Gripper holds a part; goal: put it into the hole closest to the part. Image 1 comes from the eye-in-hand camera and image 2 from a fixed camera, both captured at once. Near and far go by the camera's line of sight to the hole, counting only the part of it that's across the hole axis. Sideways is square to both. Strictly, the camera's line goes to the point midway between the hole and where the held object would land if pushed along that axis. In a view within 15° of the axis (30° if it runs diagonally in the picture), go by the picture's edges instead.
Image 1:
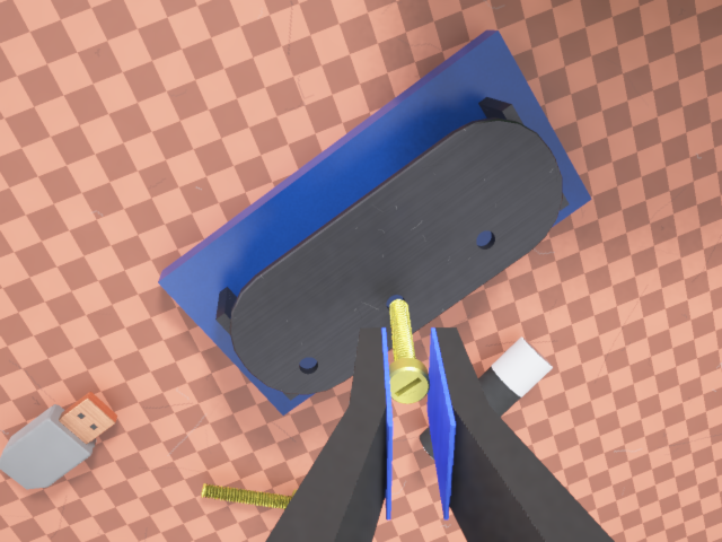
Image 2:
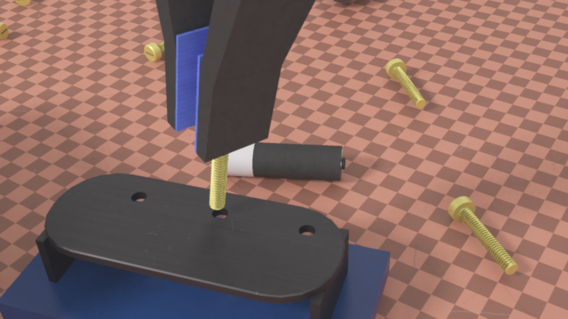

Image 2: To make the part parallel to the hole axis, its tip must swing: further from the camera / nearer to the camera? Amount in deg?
Nearer, 6 degrees
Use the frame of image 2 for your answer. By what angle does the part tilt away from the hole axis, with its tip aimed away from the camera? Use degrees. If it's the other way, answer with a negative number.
6
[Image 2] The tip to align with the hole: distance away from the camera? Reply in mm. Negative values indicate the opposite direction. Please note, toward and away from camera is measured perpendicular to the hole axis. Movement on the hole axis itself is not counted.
1
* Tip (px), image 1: (398, 307)
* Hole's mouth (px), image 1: (395, 303)
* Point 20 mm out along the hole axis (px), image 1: (412, 337)
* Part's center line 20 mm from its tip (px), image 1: (403, 347)
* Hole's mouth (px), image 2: (220, 213)
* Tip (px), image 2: (217, 204)
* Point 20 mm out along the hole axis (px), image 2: (213, 164)
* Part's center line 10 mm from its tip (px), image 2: (218, 182)
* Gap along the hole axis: 4 mm
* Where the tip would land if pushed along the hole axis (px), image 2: (218, 214)
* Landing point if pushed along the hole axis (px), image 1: (395, 301)
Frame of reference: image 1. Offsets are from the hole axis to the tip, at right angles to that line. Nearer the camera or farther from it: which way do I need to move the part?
Farther from it.
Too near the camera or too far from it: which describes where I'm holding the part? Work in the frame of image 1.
Too near the camera.
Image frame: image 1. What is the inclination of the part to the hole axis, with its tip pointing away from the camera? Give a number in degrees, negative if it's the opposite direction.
0
